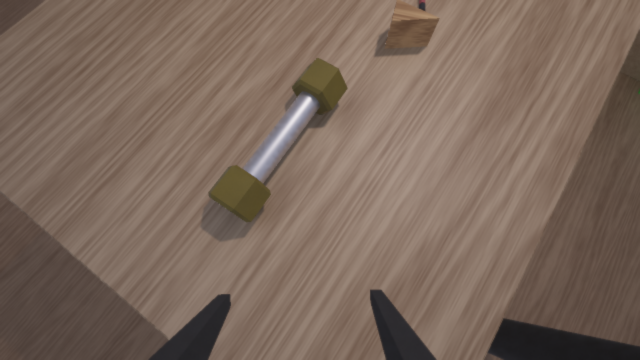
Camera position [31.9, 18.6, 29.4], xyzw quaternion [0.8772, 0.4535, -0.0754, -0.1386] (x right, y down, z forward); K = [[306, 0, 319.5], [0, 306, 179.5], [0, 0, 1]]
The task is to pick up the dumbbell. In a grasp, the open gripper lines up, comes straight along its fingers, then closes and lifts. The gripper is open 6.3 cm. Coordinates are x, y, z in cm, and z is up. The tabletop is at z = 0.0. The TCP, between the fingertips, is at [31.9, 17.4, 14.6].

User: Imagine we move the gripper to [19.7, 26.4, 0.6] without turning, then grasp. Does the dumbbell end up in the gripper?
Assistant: No
